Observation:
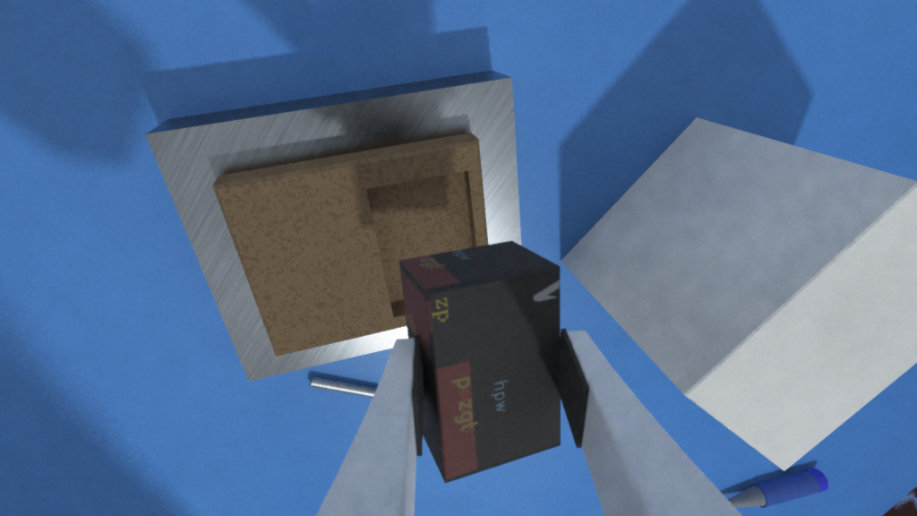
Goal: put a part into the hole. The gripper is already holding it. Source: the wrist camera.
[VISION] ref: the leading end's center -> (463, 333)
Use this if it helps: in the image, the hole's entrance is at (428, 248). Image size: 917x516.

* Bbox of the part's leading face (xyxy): [398, 240, 516, 423]
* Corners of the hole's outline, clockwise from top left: (366, 189), (468, 170), (481, 297), (393, 317)
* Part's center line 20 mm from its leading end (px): (493, 368)
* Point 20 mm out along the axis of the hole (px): (439, 273)
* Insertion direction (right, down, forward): [-0.23, -0.44, 0.87]
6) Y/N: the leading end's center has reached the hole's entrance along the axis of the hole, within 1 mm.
No
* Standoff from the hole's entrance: 53.0 mm
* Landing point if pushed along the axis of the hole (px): (429, 250)
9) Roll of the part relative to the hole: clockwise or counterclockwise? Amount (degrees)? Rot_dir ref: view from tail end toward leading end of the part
Clockwise, 5 degrees
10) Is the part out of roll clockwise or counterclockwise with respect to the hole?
Clockwise
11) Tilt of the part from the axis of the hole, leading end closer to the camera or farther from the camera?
Farther
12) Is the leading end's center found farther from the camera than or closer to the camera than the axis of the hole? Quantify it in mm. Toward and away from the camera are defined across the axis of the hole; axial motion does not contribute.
Farther, 1.1 mm
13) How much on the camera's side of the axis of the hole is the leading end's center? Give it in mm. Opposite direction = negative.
-1.1
